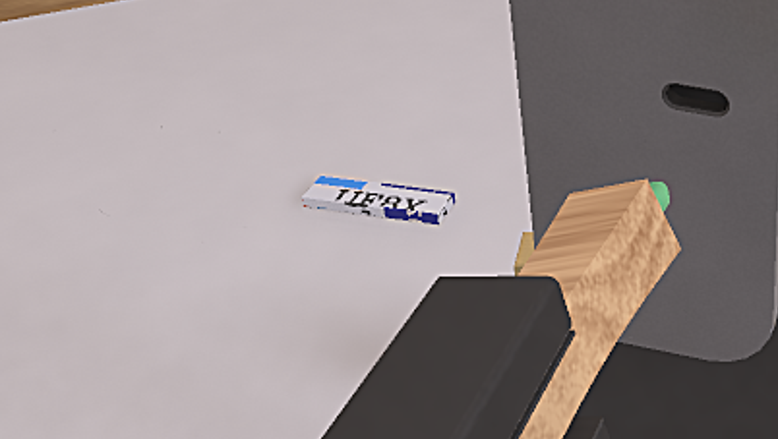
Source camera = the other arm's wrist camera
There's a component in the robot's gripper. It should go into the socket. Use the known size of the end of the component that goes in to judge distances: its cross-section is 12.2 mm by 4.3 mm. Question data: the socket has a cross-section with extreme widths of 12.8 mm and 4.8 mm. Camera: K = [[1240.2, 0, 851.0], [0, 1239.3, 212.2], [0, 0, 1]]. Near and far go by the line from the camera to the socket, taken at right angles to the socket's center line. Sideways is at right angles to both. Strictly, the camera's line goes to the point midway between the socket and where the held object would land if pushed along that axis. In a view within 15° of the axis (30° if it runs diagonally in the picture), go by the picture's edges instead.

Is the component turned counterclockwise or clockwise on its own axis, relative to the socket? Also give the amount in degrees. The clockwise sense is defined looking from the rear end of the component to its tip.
23° counterclockwise
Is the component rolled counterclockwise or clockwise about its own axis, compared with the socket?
Counterclockwise
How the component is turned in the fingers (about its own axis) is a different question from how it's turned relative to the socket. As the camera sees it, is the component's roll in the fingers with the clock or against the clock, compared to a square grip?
against the clock
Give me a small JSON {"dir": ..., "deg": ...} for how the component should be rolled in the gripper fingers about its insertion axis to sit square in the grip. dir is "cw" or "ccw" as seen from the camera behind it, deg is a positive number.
{"dir": "cw", "deg": 12}
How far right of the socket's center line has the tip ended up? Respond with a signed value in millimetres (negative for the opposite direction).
1.7
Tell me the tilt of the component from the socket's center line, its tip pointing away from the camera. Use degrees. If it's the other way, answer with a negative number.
-1
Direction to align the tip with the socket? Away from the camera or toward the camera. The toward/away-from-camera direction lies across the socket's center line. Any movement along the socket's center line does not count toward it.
Toward
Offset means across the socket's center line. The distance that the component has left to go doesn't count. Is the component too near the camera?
No
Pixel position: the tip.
[645, 191]
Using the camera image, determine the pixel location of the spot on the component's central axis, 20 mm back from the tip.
[602, 256]
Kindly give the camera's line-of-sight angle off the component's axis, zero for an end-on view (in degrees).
41
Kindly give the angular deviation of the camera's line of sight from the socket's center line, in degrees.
35
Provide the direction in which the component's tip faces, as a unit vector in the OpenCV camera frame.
[0.23, -0.56, 0.80]
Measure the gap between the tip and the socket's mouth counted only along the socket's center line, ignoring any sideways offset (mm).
28.6
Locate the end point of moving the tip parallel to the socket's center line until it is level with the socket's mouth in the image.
[696, 114]
